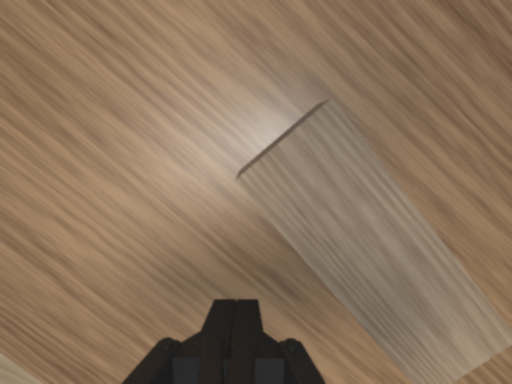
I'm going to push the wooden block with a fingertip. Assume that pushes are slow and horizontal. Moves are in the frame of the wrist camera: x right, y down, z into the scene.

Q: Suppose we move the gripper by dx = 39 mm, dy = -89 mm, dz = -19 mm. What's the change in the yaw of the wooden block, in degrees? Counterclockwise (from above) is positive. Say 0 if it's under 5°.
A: -38

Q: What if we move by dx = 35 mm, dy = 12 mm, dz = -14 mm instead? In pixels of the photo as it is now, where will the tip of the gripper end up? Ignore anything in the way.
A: (324, 364)

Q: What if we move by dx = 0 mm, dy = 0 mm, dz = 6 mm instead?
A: (237, 311)
